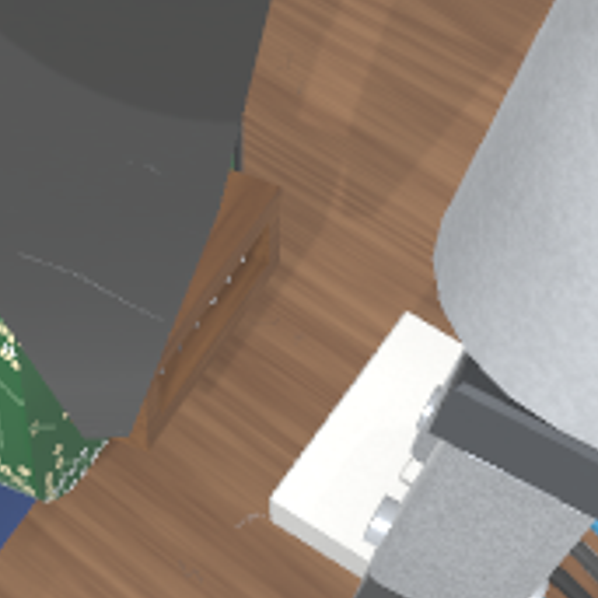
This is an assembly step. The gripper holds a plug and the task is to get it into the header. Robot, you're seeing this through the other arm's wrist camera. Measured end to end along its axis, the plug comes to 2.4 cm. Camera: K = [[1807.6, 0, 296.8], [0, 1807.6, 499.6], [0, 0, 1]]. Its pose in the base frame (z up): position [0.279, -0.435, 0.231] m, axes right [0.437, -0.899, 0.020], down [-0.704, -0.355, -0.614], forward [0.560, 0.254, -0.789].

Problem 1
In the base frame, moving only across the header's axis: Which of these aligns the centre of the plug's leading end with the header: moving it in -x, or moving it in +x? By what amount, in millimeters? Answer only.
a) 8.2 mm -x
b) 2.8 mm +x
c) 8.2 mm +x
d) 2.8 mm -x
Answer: c
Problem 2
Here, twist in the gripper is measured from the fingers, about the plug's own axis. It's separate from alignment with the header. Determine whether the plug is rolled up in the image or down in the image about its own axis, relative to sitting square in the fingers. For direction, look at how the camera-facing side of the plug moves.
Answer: Down
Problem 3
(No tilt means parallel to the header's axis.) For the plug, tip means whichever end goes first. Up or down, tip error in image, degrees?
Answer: Up 10.6°
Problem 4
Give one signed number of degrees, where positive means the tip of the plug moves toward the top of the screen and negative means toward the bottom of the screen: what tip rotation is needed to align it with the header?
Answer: -10.6
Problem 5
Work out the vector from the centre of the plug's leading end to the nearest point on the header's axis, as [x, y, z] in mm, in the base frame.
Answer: [8.2, 0.0, -0.9]
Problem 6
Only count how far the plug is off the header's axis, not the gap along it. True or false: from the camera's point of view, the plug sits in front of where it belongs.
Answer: True
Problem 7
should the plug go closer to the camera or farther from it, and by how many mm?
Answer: farther from the camera, 5.9 mm
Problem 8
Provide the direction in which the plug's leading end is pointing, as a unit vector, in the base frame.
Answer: [0.12, 0.98, 0.15]
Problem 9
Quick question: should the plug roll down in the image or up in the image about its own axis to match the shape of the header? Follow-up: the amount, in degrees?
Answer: Up, 14.6°
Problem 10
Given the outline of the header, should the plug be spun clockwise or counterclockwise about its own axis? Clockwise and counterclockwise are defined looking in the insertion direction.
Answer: Clockwise
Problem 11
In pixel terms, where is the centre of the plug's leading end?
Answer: (337, 414)
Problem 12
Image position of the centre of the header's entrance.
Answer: (216, 316)
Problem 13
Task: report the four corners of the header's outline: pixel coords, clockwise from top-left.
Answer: (269, 221), (268, 263), (160, 416), (157, 375)
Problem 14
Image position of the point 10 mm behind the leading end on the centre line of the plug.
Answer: (410, 459)
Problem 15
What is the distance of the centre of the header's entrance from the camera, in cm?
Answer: 22.0 cm
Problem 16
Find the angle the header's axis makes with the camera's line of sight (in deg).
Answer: 70.8°
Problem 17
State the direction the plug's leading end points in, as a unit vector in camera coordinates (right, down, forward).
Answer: [-0.83, -0.52, 0.20]
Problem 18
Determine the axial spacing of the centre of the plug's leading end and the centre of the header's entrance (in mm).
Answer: 20.0 mm
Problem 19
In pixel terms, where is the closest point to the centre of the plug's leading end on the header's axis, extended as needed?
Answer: (366, 372)
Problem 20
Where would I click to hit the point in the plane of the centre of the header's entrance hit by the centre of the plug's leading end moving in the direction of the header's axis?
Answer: (183, 356)
